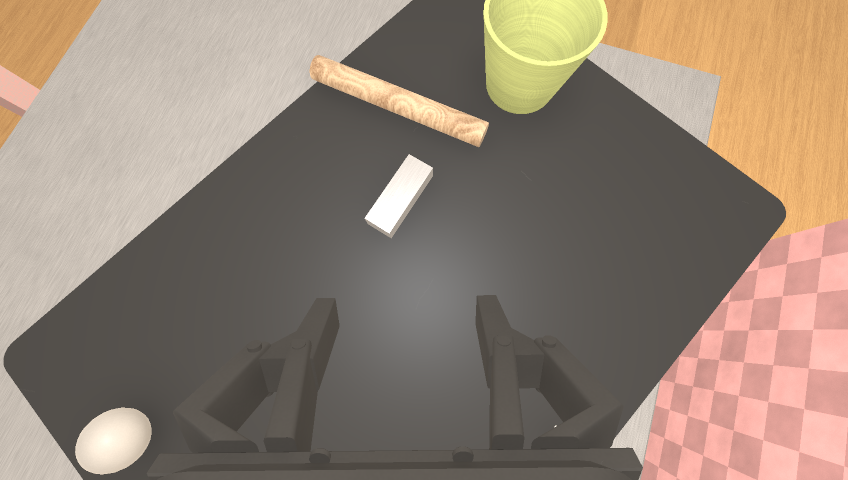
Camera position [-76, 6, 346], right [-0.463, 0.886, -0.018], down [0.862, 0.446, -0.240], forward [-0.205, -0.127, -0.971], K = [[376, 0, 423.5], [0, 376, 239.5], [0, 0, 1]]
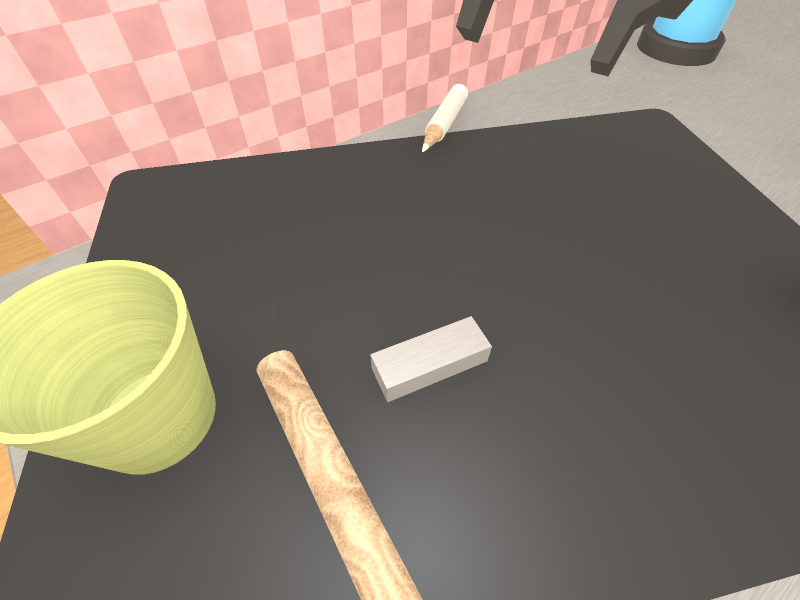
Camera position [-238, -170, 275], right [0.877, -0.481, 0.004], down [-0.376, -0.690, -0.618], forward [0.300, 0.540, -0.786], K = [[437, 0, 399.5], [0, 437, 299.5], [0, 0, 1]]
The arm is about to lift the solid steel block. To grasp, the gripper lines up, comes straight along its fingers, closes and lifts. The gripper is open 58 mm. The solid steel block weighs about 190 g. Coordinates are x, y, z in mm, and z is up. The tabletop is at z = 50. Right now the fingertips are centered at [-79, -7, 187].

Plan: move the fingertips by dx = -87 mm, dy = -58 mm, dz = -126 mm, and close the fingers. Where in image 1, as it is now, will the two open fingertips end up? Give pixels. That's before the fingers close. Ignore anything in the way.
[368, 190] and [439, 188]

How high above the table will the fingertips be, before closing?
10 mm

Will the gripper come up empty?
No
